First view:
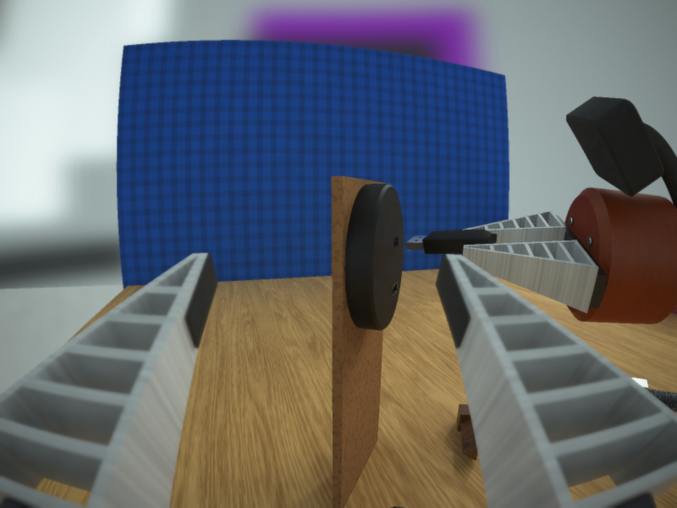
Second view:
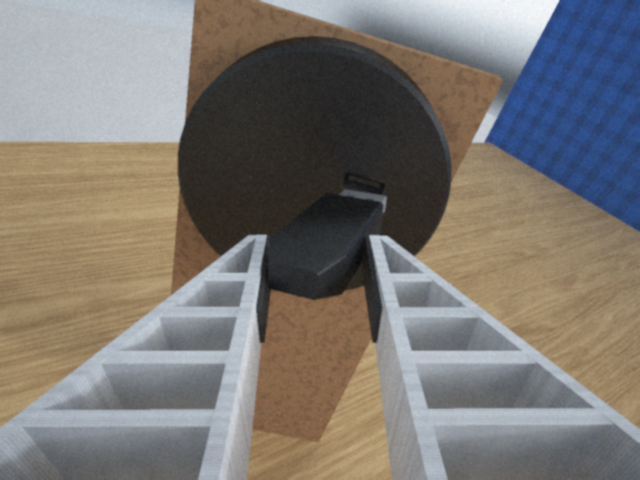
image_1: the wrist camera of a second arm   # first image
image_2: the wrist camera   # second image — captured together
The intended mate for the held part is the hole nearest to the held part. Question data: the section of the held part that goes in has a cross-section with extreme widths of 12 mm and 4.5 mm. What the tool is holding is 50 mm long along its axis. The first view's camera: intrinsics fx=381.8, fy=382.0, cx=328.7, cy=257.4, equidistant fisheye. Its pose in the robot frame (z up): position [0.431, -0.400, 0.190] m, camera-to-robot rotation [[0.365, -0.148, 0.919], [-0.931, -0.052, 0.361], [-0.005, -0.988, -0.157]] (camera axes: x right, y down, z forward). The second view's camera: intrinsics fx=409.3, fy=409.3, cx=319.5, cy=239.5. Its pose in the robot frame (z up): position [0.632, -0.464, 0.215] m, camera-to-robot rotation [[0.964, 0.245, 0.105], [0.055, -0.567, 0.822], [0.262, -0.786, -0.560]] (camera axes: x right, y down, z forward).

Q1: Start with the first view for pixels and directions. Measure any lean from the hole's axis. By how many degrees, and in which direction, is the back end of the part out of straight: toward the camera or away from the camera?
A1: 20°, toward the camera

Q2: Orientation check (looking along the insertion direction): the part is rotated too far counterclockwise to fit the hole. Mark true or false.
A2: True

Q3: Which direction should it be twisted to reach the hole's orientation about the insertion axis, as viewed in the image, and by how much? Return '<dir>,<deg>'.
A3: clockwise,14

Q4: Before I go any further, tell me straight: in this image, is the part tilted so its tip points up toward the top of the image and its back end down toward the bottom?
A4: No
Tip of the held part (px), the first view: (410, 242)
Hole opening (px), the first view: (395, 242)
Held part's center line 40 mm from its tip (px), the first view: (474, 241)
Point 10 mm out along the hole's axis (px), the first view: (412, 242)
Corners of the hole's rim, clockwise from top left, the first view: (393, 239), (398, 237), (397, 244), (393, 247)
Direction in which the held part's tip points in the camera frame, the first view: [-0.75, 0.00, 0.66]
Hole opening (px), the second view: (363, 185)
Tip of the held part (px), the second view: (364, 200)
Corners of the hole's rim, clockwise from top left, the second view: (345, 172), (386, 183), (380, 197), (341, 186)
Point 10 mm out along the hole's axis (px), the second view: (364, 201)
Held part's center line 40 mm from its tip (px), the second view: (312, 258)
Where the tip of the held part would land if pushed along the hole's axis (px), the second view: (363, 185)
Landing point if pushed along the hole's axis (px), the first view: (396, 242)
